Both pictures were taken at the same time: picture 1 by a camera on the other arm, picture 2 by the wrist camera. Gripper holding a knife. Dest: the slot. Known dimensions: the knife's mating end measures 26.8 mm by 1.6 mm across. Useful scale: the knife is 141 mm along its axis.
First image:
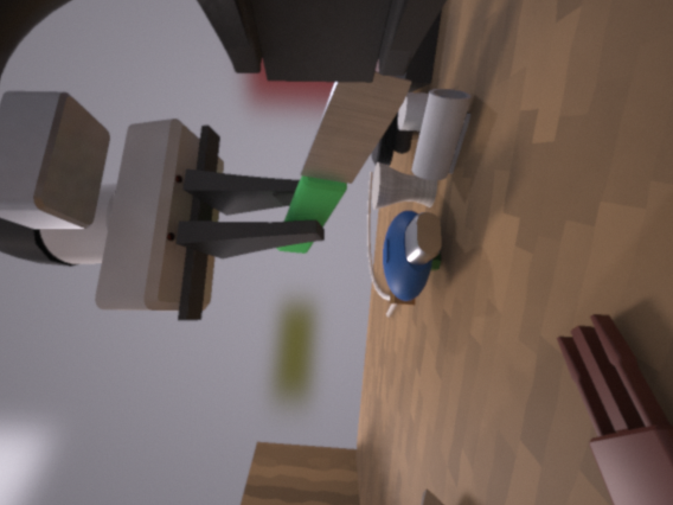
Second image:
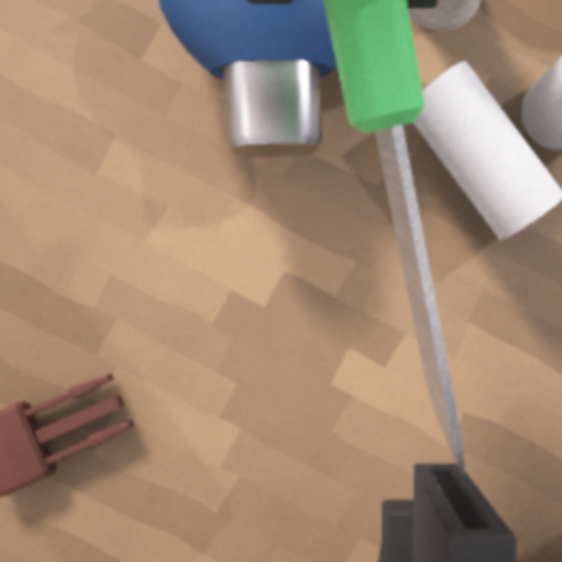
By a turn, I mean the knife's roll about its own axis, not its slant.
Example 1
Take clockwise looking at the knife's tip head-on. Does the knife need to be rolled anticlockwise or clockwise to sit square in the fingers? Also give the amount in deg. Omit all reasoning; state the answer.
2° anticlockwise
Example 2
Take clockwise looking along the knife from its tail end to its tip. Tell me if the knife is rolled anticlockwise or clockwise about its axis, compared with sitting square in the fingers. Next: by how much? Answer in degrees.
2° anticlockwise
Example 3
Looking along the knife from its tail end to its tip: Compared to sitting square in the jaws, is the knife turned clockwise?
No
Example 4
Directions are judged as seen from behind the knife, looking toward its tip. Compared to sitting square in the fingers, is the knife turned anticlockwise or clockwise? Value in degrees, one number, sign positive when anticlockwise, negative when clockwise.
2
